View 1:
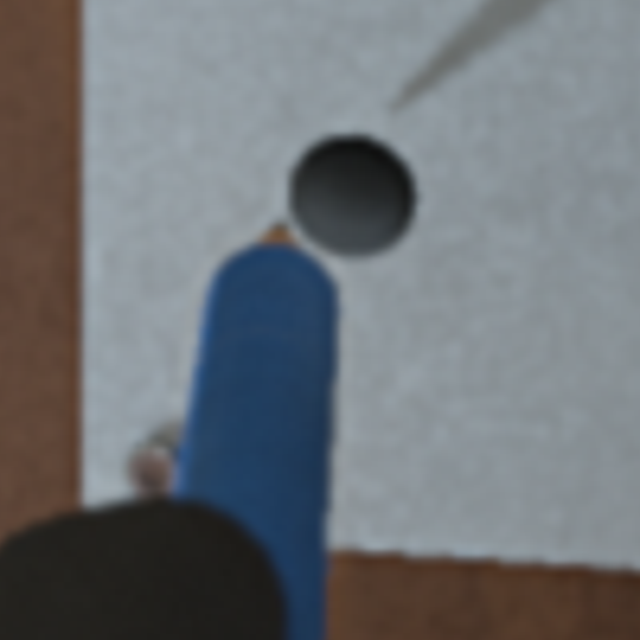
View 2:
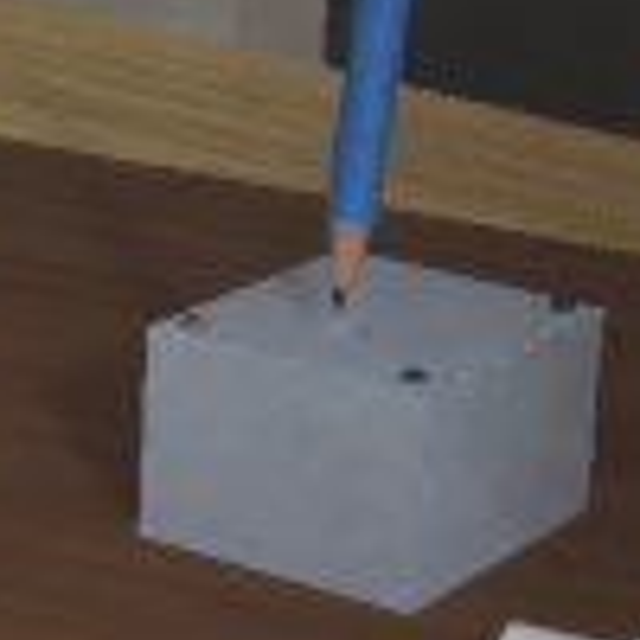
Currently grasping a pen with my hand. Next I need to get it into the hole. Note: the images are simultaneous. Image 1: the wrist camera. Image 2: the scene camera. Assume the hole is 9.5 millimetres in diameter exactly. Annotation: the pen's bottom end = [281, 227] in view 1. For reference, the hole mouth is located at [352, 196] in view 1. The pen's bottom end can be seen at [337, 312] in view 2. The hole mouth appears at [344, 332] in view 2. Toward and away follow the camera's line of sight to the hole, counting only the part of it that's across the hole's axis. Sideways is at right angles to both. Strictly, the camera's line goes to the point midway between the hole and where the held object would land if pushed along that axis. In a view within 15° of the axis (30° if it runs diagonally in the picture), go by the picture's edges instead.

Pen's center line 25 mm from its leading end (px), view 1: [267, 354]
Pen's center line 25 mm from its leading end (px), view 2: [358, 167]
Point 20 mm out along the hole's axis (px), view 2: [351, 219]
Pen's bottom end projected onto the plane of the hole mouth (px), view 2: [335, 340]
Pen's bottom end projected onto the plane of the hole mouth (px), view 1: [290, 207]
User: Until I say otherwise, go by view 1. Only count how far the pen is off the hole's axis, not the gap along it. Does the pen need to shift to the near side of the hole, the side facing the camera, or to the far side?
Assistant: near
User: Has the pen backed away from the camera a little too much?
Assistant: Yes
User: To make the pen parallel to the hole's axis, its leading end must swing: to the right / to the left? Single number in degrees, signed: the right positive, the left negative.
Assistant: +6.2
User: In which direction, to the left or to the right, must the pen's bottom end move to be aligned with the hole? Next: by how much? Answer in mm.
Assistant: 4 mm right
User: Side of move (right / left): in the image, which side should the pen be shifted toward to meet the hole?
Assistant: Right
